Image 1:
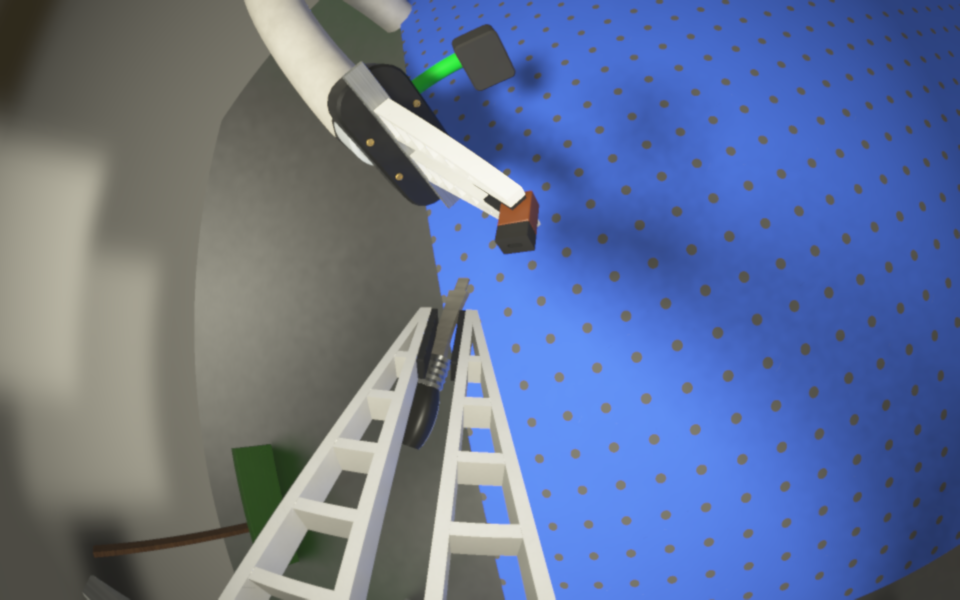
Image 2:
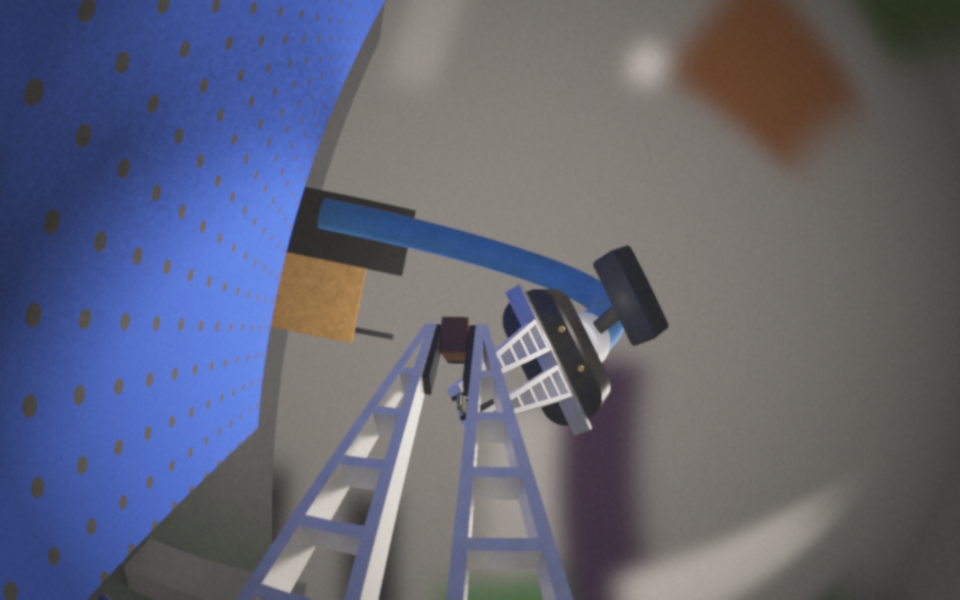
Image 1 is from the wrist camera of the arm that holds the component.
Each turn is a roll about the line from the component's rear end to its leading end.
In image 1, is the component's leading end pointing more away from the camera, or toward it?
away
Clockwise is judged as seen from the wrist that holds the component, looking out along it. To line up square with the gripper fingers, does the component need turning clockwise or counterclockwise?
clockwise
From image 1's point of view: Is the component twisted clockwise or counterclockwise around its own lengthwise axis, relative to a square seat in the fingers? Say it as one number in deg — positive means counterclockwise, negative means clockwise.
25.7
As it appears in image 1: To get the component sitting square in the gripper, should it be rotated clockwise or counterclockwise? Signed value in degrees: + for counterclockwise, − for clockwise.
-25.7
